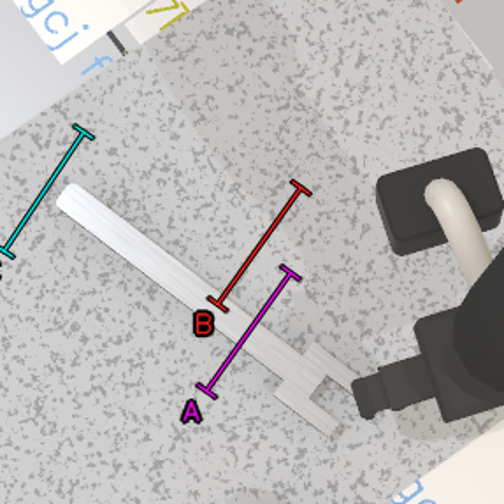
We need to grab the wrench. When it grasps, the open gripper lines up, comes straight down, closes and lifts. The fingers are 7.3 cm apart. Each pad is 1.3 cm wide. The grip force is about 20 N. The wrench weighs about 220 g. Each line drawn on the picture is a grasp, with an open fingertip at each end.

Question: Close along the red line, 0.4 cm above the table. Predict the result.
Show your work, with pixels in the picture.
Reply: Open fingertips: (217, 304) and (300, 187)
Way in: a finger hits the wrench at (205, 297).
Answer: A finger hits the wrench on the way in.
